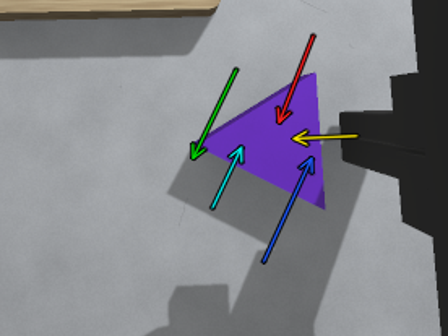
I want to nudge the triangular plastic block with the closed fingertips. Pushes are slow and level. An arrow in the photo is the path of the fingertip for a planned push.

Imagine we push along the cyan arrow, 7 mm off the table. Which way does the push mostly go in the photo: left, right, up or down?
up

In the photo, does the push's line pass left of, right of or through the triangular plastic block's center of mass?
Left of it

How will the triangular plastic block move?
It slides, and turns clockwise by about 30° (seen from above).
